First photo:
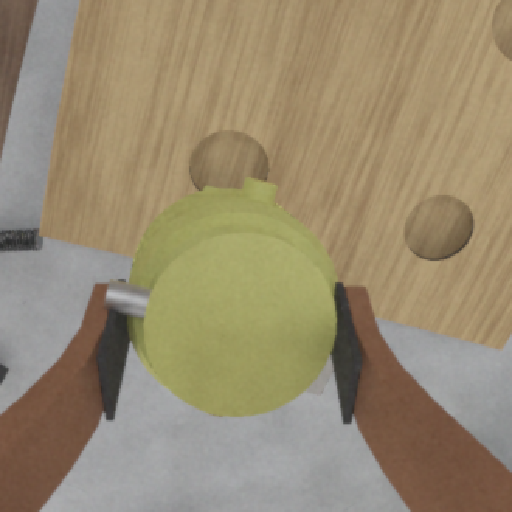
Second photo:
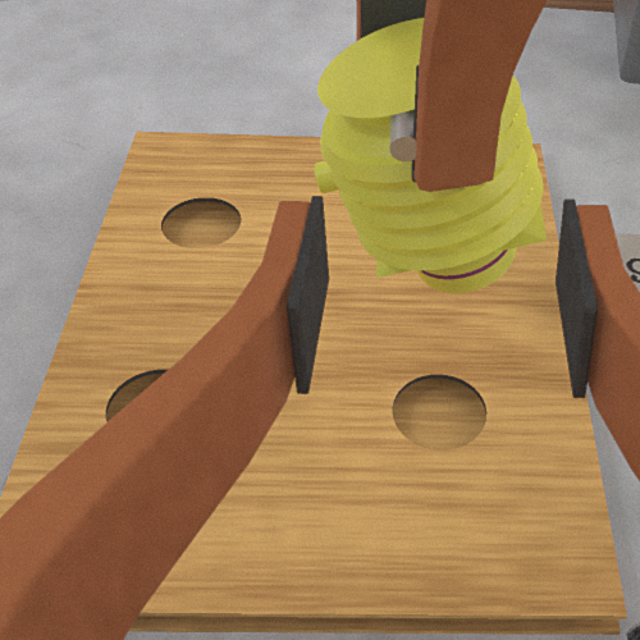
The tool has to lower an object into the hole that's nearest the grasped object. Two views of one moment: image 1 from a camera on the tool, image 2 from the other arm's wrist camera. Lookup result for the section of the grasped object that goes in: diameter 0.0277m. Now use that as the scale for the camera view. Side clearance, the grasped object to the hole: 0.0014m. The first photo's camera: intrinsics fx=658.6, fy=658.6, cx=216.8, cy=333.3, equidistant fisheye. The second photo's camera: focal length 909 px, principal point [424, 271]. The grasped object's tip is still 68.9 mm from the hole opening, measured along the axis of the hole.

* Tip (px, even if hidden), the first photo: [218, 264]
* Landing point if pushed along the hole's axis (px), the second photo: [450, 415]
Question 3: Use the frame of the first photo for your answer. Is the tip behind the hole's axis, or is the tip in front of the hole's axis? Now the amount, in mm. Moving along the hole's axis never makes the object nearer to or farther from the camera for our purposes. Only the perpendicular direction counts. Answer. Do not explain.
Behind, 2.8 mm
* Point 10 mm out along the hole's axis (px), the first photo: [229, 177]
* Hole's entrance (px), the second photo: [439, 410]
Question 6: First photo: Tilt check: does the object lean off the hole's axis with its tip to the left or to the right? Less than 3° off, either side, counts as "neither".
Left
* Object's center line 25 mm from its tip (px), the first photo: [225, 285]
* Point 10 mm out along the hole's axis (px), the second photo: [441, 391]
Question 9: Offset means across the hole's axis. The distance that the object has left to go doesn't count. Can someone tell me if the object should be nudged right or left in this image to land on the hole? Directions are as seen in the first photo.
It should be nudged right.
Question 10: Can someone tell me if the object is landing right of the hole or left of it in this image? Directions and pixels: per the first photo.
It's landing left of it.
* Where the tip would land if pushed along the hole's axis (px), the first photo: [222, 174]
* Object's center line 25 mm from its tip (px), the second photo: [442, 187]
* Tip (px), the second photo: [467, 258]
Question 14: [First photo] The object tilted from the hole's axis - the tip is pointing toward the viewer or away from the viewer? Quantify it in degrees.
Away, 18°
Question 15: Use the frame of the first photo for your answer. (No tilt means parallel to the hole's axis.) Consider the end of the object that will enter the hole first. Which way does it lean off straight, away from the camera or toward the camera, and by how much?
Away from the camera, 18°
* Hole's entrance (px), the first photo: [229, 167]
